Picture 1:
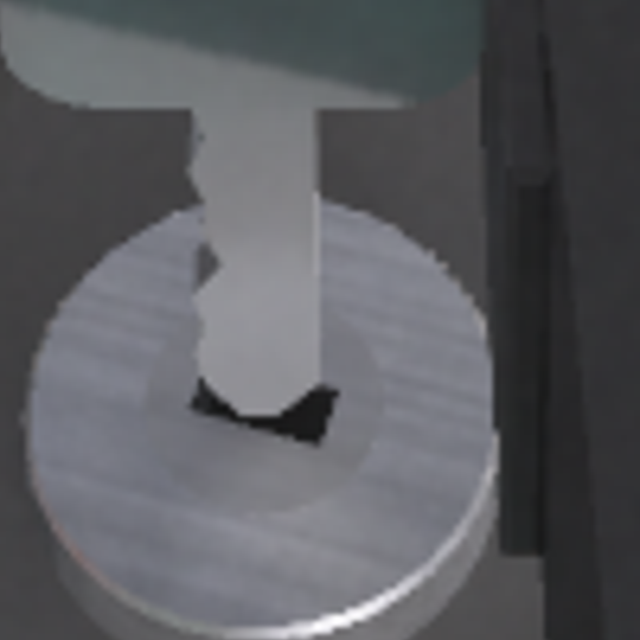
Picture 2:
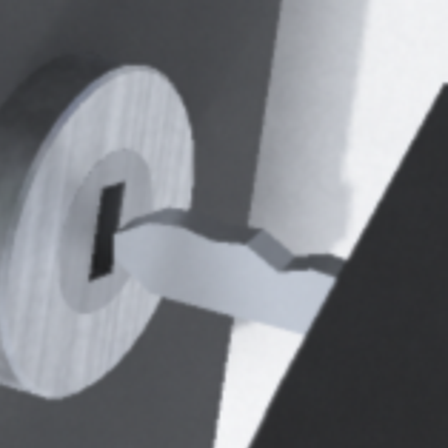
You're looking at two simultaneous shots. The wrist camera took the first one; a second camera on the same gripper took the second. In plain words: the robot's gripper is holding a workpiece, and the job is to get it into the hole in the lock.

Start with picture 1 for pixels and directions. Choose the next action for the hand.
Twist the workpiece 17 degrees clockwise, as seen from its rear end. Shift the workpiece 0.5 mm farther from the camera. Then push it straight in.

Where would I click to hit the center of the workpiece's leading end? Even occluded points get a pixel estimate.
(259, 391)

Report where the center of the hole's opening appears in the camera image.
(264, 400)

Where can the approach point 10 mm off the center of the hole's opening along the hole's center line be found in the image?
(259, 293)

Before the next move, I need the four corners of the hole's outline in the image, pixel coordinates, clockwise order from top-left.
(209, 353), (340, 390), (320, 448), (188, 410)

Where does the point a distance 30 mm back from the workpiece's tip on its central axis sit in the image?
(243, 37)

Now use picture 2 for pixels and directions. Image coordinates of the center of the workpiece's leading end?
(123, 237)

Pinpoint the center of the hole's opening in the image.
(106, 231)

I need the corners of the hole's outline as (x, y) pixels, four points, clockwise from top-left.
(101, 187), (125, 180), (112, 273), (87, 282)

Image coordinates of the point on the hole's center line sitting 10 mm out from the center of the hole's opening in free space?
(225, 262)

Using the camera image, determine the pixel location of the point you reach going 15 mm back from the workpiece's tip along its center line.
(304, 285)

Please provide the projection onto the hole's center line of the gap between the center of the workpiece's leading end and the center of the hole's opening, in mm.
1.8 mm

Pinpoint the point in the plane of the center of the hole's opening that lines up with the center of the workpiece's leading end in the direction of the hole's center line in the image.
(102, 232)

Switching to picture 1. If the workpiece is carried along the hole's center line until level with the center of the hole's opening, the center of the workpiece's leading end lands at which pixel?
(260, 410)
